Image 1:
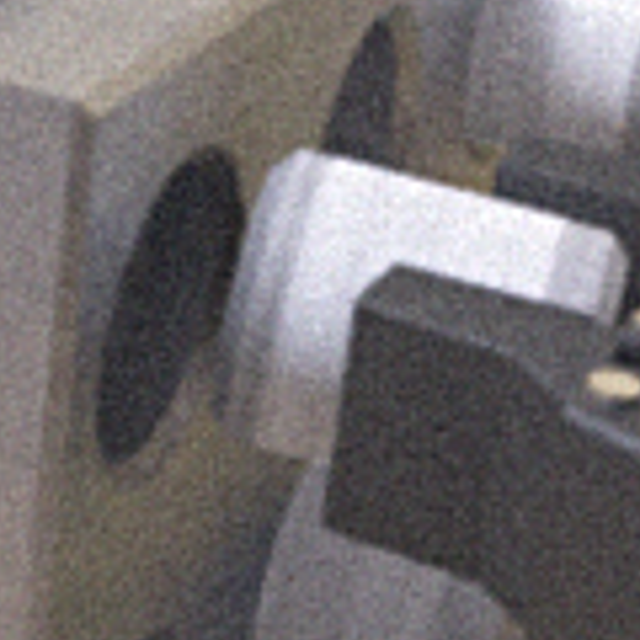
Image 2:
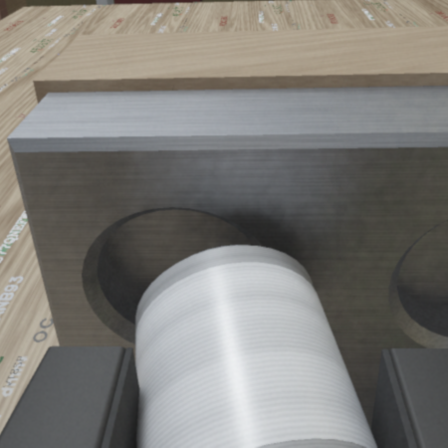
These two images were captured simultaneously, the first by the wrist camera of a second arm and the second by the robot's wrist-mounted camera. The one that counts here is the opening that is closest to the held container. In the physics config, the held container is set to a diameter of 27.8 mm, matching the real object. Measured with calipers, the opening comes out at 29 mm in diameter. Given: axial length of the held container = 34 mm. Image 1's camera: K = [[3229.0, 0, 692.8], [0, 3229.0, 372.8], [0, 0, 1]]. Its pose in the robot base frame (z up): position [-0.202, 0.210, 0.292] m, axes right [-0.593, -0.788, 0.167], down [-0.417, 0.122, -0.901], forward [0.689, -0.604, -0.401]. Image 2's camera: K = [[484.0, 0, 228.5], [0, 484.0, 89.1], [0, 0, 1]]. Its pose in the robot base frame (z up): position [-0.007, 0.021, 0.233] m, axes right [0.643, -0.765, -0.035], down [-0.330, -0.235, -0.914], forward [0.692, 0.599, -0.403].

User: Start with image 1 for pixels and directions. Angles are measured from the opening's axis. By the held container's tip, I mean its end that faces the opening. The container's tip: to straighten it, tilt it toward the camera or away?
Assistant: Away, by 13°.
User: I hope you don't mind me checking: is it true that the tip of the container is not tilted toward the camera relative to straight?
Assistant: No
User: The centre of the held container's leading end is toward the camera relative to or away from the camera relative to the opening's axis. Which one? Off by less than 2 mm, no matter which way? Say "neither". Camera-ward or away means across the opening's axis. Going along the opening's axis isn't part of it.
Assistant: away
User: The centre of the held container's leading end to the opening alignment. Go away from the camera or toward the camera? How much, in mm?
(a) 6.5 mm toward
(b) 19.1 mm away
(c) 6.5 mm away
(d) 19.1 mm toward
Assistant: a
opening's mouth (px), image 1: (173, 318)
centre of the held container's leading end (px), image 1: (244, 288)
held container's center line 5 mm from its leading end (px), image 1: (296, 302)
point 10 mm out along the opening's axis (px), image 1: (274, 345)
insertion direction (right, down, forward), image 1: [-0.95, -0.25, 0.17]
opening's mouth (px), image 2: (179, 287)
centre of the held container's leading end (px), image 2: (224, 299)
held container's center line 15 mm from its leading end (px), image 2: (243, 396)
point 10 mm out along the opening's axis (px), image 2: (171, 339)
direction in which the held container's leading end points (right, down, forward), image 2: [-0.17, -0.48, 0.86]
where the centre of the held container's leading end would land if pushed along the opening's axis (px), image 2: (225, 282)
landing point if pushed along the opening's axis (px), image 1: (207, 278)
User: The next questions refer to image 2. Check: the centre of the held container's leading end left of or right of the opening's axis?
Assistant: right
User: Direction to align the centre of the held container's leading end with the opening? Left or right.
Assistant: left
